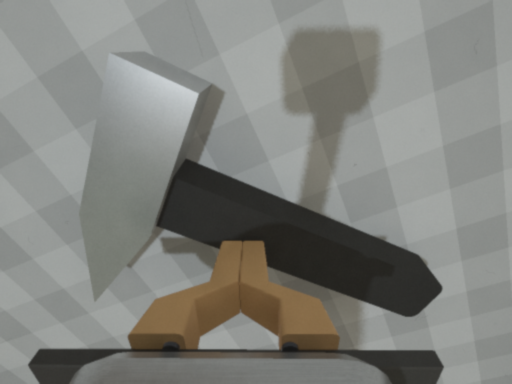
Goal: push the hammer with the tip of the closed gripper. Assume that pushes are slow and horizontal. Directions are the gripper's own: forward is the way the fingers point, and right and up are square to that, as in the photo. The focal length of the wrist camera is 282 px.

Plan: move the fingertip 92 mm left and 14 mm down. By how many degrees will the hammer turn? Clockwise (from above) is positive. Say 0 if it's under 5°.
20
